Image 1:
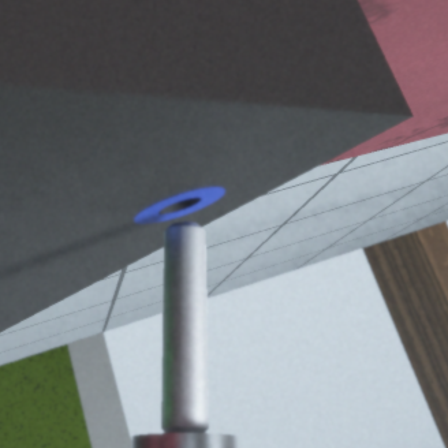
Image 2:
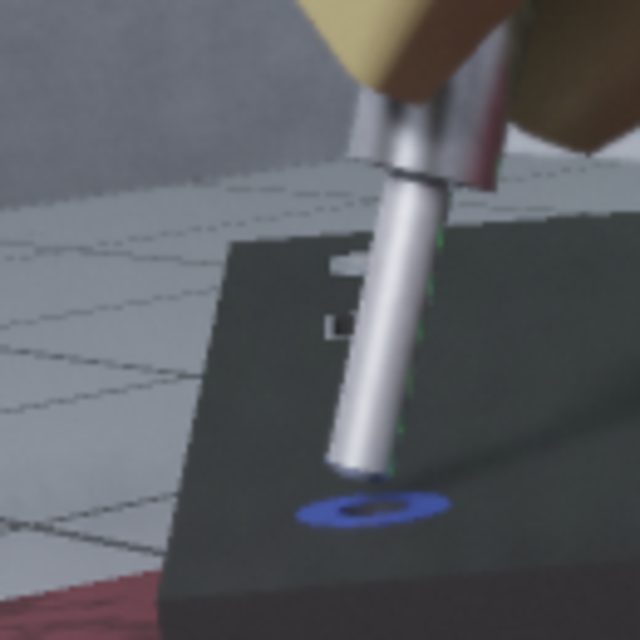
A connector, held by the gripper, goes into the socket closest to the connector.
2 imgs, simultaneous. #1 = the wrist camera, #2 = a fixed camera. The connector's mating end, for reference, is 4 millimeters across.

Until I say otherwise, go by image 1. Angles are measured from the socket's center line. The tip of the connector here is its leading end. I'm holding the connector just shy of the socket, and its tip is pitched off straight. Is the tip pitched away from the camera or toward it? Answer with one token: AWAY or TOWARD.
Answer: AWAY
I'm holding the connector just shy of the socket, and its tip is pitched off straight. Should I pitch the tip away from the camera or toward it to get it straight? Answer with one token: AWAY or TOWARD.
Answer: TOWARD
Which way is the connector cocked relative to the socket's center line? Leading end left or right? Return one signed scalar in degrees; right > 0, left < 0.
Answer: 17
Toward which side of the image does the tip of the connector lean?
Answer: Right
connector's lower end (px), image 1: [184, 226]
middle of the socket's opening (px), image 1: [179, 205]
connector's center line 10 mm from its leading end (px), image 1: [184, 335]
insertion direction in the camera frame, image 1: [-0.31, -0.87, 0.39]
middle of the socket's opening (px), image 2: [373, 509]
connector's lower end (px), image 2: [358, 477]
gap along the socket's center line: 1.8 mm
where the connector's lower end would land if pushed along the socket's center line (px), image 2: [361, 507]
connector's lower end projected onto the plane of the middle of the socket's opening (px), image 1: [179, 208]
